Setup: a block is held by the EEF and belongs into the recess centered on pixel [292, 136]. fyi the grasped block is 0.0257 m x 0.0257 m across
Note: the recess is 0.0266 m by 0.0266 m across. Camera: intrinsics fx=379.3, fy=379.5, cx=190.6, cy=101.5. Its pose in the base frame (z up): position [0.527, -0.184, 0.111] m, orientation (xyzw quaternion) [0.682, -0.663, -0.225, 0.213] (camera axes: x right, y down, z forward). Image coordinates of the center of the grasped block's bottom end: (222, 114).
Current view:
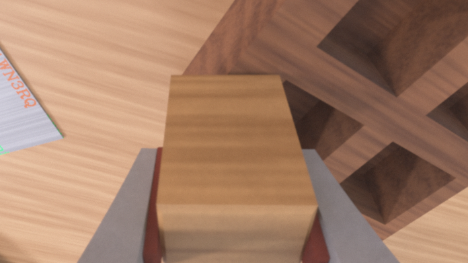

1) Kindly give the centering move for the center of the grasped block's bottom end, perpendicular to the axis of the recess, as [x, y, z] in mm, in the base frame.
[-7.4, -19.4, 0.0]

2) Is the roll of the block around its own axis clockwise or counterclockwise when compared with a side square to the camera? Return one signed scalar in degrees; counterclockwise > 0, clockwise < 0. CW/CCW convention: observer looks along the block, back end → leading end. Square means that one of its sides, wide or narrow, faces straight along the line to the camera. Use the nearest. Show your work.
Across its leading end, its midline runs from (177, 114) to (268, 114)
Square to the camera, that would run from (177, 117) to (269, 111)
So it's rolled about 5° clockwise
So: -5

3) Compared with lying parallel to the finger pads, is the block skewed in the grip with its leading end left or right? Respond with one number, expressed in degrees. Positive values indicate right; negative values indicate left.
0

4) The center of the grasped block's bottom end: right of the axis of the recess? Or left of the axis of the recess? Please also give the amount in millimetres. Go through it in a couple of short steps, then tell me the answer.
Leading end at (222, 114), recess at (292, 136)
Gap along the axis ≈ 0.5 mm
Pushed straight in, it lands at (222, 113)
Its miss has a component of 64.2 px left
Scale that way ≈ 3.81 px/mm
Offset = 64.2 / 3.81 = 16.9 mm
So: 16.9 mm left

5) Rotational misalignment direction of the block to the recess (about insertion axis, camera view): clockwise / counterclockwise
counterclockwise

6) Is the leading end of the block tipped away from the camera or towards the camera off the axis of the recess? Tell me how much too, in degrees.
1° towards

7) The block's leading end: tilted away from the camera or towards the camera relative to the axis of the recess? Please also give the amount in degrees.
1° towards

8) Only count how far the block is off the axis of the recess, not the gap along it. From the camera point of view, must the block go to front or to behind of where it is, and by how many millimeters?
To behind, 12.2 mm

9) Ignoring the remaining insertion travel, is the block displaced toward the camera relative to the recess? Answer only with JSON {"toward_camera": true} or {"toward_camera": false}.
{"toward_camera": true}

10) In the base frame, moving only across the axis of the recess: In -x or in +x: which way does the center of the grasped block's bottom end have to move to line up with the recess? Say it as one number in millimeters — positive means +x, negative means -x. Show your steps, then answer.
Move right ≈ 16.9 mm, along [0.26, -0.97, 0.00]
Move away from the camera ≈ 12.2 mm, along [-0.97, -0.26, 0.00]
x: 16.9 × 0.26 + 12.2 × -0.97 = -7.4 mm
So: -7.4

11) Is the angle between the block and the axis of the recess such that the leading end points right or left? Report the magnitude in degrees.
0°
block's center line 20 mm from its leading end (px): (227, 172)
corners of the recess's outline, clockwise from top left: (286, 79), (364, 125), (297, 182), (224, 147)
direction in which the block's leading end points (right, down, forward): [0.02, -0.61, 0.79]
